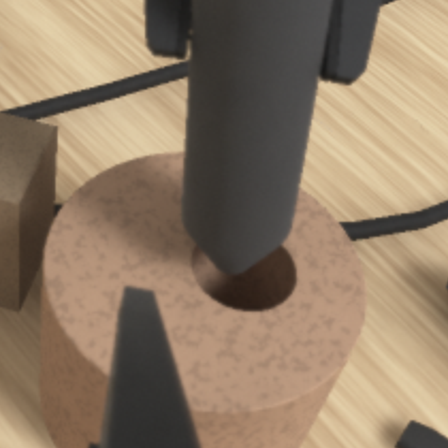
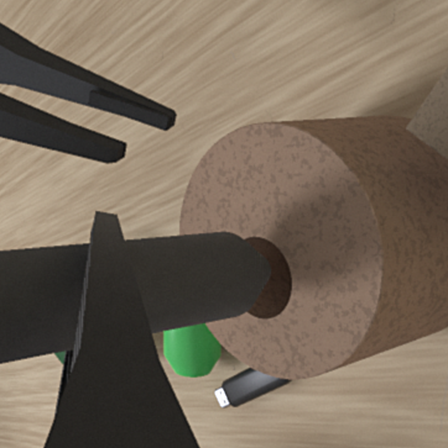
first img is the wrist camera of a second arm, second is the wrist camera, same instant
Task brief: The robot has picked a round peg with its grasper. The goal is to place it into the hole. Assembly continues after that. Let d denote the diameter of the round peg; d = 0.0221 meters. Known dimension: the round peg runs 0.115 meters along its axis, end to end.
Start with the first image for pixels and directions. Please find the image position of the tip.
(231, 260)
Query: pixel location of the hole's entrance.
(244, 267)
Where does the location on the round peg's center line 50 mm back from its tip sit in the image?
(254, 64)
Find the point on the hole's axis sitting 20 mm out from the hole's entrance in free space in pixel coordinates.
(264, 203)
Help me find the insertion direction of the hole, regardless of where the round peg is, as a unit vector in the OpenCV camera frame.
[-0.06, 0.56, 0.83]
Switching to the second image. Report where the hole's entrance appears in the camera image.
(258, 277)
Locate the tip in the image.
(258, 269)
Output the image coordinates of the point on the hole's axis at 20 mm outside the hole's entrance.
(203, 290)
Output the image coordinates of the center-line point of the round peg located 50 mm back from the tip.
(115, 290)
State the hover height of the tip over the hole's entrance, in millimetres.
1 mm
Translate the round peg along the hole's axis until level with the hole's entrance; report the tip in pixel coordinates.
(262, 268)
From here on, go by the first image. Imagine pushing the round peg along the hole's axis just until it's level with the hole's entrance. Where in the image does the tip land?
(229, 264)
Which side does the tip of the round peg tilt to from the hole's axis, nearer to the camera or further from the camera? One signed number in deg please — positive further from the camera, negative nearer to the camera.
-0.6
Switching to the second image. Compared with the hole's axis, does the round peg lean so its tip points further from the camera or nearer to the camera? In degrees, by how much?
Further, 5.1 degrees
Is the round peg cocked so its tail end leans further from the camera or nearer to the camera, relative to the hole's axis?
Nearer
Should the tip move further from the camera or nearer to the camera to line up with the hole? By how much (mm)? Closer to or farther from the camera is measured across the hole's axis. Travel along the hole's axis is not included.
Further, 2 mm
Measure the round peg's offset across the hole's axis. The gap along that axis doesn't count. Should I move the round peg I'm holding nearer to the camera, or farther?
I should move it farther.
